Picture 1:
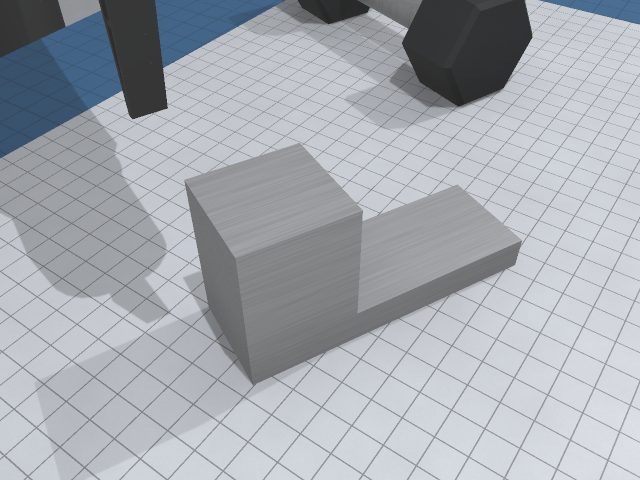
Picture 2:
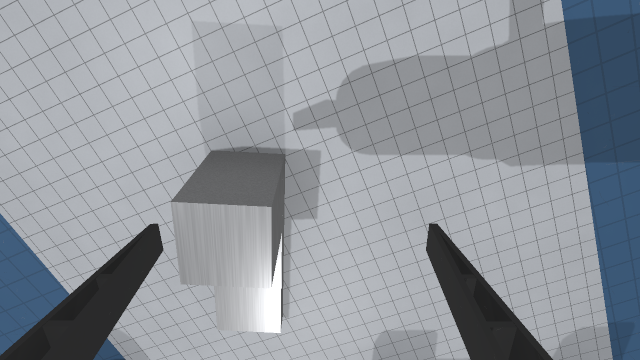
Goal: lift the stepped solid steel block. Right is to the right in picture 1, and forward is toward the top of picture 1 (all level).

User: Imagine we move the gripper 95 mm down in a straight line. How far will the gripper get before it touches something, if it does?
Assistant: All the way
